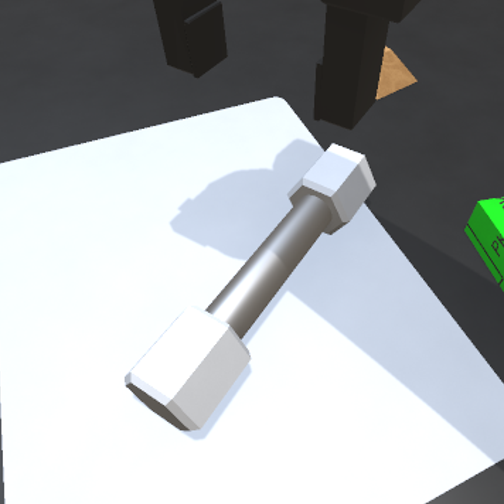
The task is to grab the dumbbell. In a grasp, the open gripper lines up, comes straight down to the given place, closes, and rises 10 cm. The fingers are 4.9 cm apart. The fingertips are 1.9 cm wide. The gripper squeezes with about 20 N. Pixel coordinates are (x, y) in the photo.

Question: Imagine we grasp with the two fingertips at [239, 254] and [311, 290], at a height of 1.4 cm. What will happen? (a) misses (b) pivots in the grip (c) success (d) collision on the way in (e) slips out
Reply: c
